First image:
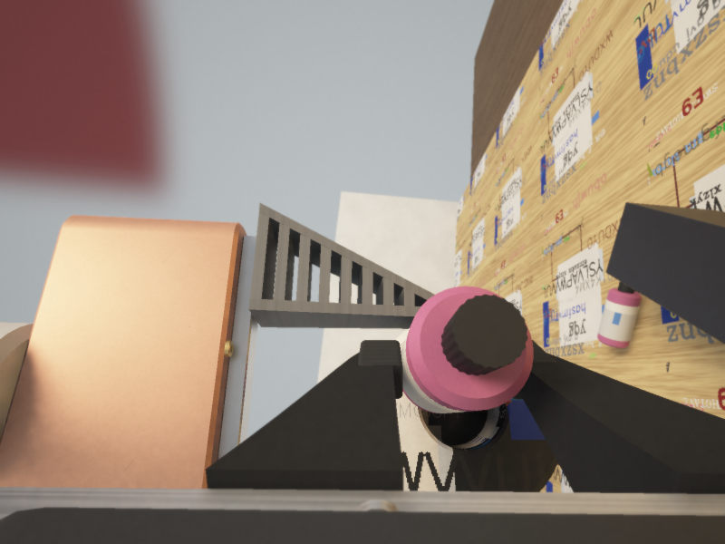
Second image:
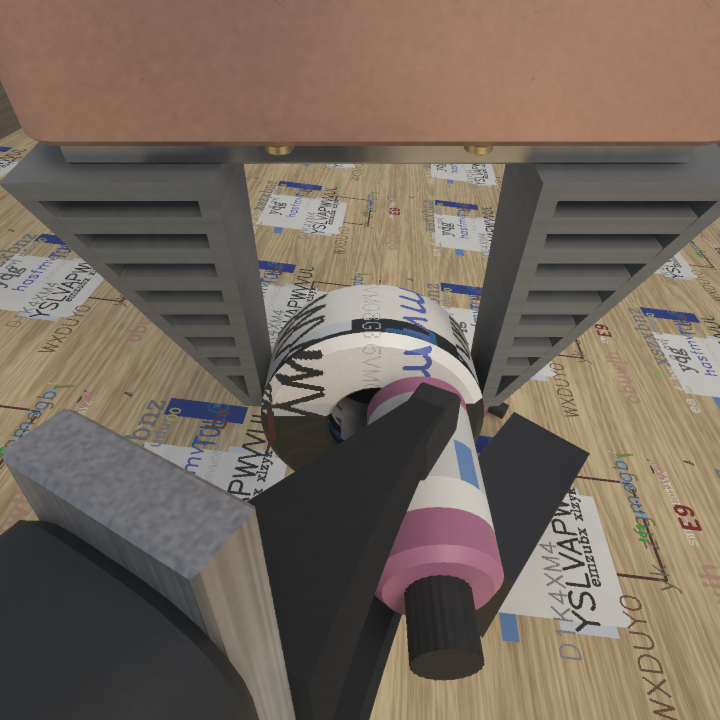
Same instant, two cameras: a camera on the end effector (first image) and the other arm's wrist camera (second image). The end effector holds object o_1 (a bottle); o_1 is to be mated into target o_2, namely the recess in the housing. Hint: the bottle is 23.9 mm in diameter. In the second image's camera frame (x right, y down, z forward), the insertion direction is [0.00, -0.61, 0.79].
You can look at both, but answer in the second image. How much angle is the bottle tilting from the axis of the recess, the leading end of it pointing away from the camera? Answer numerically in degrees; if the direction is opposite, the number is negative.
-1
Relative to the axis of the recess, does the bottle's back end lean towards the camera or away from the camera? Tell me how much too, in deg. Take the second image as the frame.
1° away
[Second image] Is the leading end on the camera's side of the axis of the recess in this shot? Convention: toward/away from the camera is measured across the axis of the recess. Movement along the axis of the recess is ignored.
yes
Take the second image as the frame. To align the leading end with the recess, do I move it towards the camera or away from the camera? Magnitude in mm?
6 mm away
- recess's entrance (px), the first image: (463, 404)
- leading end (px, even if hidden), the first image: (436, 371)
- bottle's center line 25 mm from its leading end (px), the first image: (451, 359)
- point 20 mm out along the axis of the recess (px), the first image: (479, 401)
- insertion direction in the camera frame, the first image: [0.03, 0.33, 0.94]
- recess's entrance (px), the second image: (377, 426)
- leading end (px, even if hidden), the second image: (415, 408)
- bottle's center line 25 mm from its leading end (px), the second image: (425, 491)
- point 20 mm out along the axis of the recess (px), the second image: (379, 490)
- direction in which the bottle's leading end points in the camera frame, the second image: [0.00, -0.63, 0.78]
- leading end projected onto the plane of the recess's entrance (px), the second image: (415, 405)
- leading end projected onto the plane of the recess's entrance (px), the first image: (436, 371)
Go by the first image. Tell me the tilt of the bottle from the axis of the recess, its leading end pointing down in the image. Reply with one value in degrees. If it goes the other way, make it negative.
0
